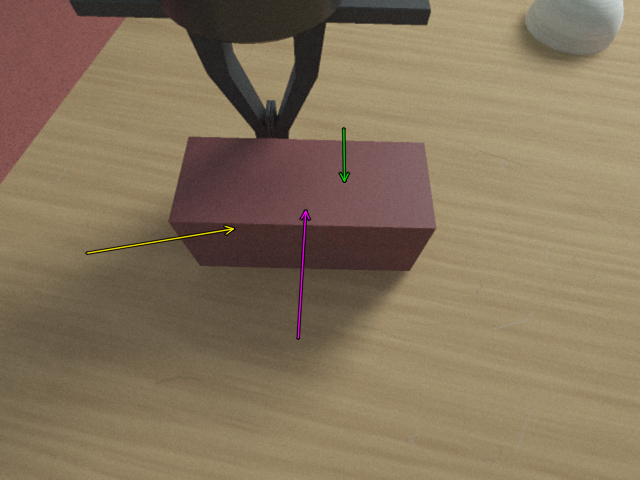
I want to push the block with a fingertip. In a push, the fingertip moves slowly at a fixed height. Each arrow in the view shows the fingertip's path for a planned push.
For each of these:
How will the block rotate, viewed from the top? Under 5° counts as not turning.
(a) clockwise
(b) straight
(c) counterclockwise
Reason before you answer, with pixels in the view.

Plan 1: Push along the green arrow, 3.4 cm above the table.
Center of mass: (305, 207)
Path: (343, 128) to (344, 181)
Looking along the push, its line passes 1.8 cm left of the center of mass.
Pushing on the left turns it clockwise.
Answer: a
